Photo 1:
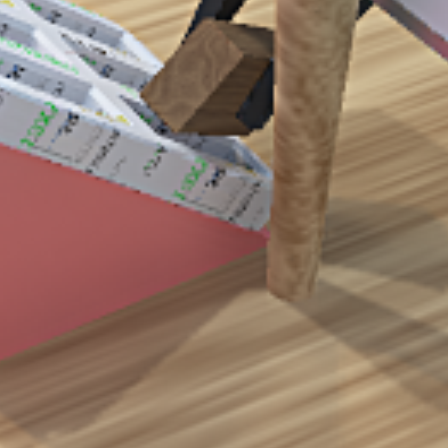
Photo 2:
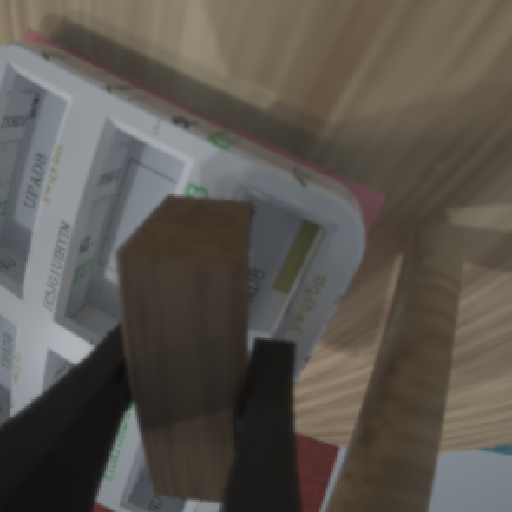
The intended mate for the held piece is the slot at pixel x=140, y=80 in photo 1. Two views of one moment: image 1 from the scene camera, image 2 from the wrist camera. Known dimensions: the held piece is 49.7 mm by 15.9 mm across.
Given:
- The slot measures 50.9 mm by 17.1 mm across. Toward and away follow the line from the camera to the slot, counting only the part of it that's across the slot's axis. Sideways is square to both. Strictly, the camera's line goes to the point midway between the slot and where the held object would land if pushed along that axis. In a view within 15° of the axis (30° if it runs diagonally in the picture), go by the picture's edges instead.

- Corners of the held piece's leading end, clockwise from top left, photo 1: [139, 97], [211, 103], [243, 136], [173, 133]
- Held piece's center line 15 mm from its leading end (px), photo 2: [198, 354]
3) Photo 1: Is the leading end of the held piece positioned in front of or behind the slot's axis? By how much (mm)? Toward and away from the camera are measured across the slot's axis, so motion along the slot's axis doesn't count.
16.6 mm in front
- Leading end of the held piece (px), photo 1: [193, 117]
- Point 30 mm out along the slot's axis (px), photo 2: [31, 310]
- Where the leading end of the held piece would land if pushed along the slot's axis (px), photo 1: [186, 126]
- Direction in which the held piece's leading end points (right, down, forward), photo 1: [-0.65, 0.75, 0.16]
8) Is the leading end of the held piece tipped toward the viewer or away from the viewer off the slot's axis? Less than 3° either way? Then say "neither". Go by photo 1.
Away
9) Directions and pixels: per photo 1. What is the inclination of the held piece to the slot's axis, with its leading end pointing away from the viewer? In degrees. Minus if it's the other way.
4.1
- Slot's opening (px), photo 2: [111, 251]
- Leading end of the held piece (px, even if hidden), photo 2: [210, 312]
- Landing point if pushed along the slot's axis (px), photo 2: [213, 305]
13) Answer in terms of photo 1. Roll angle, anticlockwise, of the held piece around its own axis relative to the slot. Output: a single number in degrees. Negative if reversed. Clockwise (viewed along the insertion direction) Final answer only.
19.5
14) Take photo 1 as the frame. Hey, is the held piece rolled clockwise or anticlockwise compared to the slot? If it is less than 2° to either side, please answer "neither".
Anticlockwise
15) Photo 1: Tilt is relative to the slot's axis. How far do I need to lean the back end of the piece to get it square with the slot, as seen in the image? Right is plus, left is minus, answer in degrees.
-5.7°
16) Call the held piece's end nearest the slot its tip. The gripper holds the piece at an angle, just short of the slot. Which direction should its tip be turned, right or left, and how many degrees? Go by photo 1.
Right, 5.7 degrees
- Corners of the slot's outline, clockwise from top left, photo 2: [111, 127], [182, 164], [119, 354], [60, 319]
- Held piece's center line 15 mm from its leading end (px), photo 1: [226, 79]
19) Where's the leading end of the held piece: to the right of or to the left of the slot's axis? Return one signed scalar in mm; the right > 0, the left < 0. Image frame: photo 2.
23.7
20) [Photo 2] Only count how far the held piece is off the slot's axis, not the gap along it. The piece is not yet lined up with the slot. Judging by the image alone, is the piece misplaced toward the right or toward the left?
Toward the right
